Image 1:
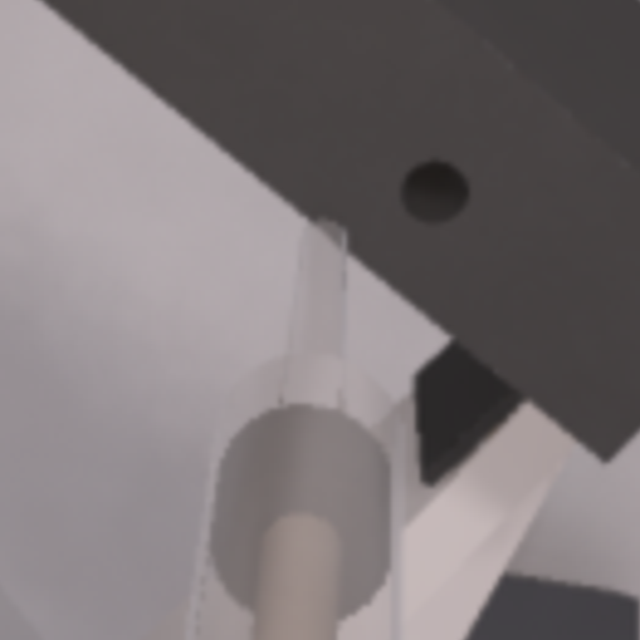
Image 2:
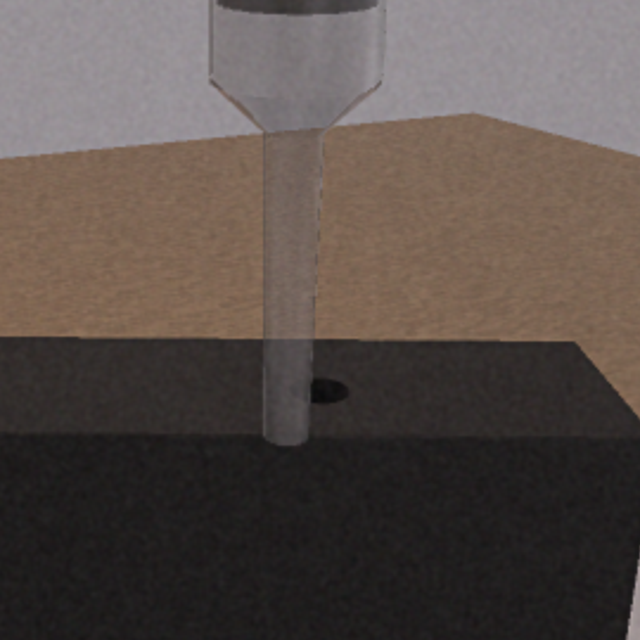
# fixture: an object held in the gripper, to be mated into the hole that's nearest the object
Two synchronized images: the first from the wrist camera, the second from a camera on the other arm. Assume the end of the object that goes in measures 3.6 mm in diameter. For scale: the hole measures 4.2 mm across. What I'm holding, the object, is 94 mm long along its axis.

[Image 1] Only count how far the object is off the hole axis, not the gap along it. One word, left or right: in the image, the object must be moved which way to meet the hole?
right

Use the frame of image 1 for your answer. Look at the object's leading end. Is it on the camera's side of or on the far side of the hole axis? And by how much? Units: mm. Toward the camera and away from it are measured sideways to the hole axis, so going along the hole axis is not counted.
far side, 3 mm

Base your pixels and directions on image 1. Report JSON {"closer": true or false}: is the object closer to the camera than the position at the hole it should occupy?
{"closer": false}

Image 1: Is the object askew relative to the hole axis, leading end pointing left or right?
right

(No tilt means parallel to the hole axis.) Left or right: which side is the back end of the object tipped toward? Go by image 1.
Left
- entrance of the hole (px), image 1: (434, 192)
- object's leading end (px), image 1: (323, 241)
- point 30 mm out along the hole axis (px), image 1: (466, 446)
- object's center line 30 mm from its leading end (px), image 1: (303, 513)
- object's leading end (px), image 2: (285, 434)
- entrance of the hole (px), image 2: (319, 390)
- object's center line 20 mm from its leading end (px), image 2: (293, 128)
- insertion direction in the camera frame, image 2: [-0.01, 0.95, 0.32]
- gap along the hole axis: 0 mm
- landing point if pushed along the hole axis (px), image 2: (285, 437)
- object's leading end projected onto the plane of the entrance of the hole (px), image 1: (323, 239)

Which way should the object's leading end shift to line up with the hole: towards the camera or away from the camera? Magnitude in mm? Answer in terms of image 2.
away, 7 mm

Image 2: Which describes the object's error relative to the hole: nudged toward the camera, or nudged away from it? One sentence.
It's nudged toward the camera.

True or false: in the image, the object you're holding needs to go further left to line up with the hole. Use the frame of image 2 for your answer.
False

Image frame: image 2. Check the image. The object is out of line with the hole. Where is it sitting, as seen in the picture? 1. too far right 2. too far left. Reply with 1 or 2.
2
